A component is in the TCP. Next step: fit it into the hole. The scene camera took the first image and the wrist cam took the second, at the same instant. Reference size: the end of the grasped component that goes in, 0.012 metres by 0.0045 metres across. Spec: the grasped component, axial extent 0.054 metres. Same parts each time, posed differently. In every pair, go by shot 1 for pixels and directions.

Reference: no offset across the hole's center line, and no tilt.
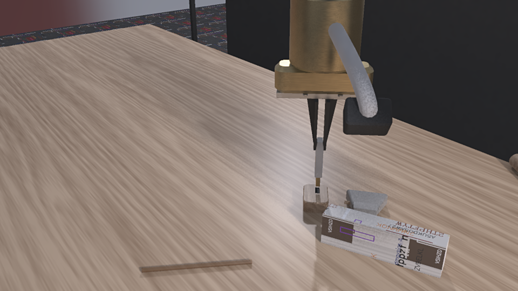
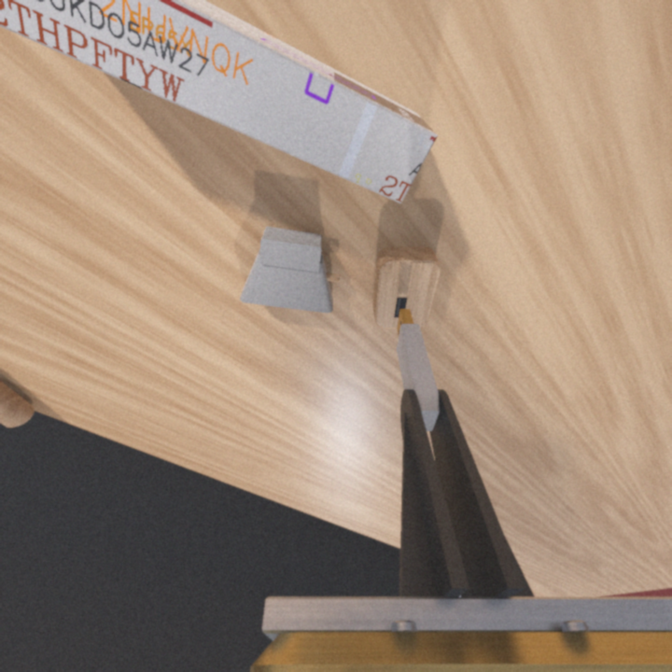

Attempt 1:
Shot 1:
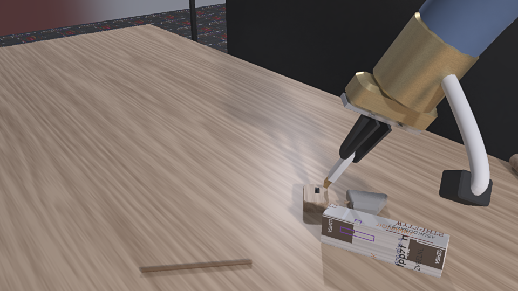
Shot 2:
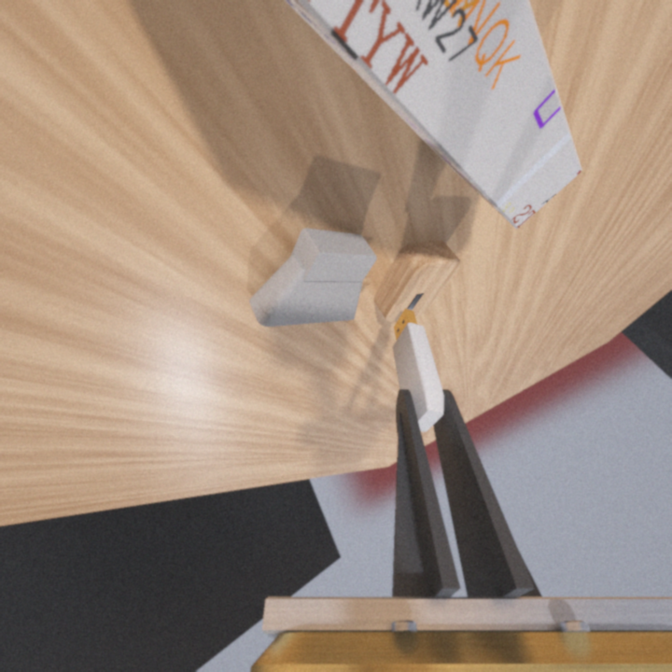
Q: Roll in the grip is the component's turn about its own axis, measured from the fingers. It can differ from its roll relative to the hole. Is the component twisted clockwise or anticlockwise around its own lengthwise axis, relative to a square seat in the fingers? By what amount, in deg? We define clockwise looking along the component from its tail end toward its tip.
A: 18.7° clockwise

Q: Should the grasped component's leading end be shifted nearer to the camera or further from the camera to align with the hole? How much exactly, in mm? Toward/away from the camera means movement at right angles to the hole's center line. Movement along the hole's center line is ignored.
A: 3.9 mm nearer

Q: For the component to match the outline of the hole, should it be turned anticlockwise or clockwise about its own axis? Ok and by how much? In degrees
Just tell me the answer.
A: 3.7° anticlockwise

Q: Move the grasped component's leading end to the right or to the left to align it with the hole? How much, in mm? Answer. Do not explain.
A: 8.2 mm left
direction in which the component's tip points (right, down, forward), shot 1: [-0.46, 0.69, 0.55]

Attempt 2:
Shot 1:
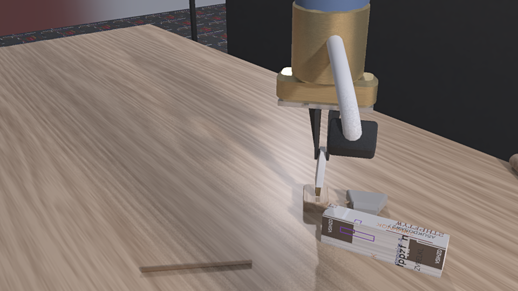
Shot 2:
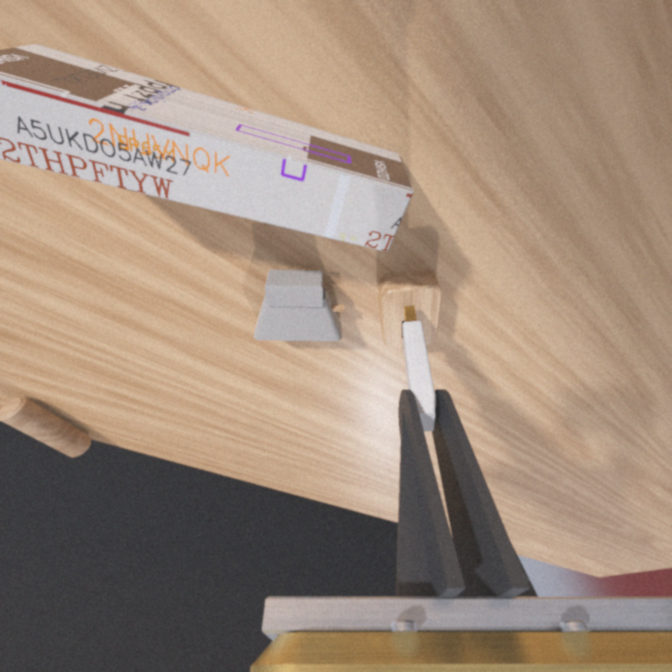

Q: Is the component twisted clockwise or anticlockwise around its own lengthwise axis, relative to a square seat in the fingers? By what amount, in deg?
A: 9.4° anticlockwise

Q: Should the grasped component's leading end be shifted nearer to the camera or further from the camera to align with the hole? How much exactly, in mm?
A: 12.9 mm further

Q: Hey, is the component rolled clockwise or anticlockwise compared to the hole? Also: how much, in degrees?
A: 1.8° anticlockwise
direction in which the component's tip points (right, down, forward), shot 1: [-0.05, 0.89, 0.45]

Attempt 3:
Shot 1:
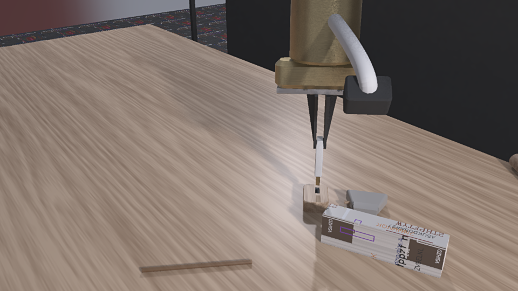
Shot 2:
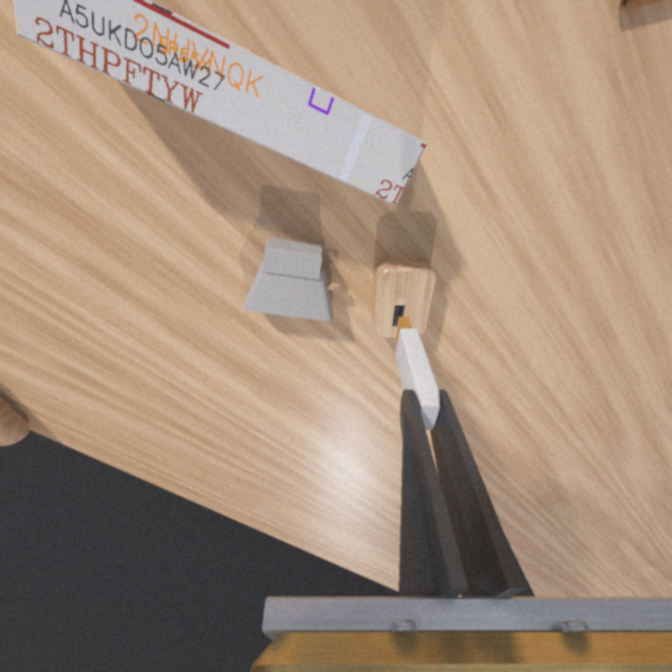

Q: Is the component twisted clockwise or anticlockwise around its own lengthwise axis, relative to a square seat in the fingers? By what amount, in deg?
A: 1.9° clockwise

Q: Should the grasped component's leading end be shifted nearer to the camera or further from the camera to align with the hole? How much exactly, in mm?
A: 0.1 mm nearer

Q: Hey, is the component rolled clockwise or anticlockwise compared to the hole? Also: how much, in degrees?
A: 1.9° clockwise

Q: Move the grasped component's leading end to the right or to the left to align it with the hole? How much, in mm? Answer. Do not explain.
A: 0.1 mm right
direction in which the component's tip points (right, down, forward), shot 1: [0.01, 0.89, 0.45]

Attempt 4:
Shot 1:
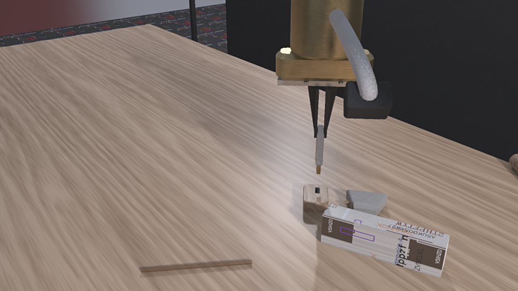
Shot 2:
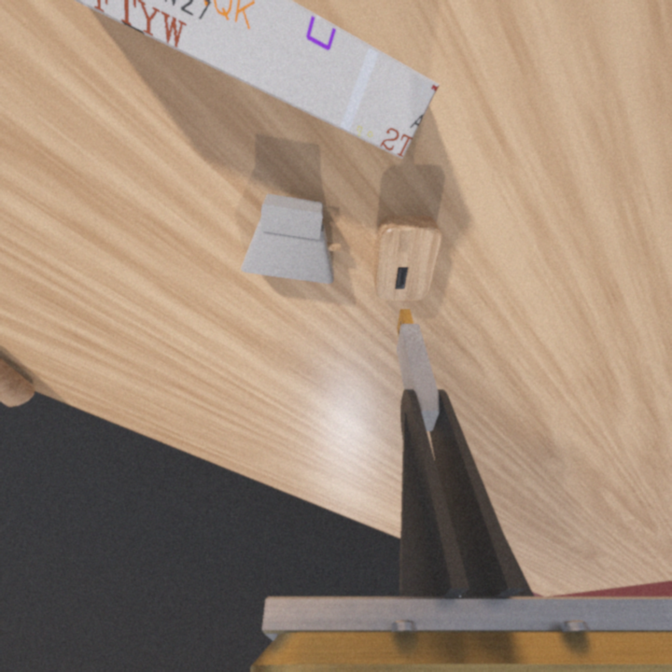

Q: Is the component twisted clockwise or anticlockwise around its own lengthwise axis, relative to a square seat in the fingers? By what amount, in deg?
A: 0.0°

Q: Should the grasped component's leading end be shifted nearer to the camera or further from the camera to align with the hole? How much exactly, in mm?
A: 10.2 mm nearer

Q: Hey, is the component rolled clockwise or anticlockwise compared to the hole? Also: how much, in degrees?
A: 0.0°
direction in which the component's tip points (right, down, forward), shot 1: [0.01, 0.89, 0.45]
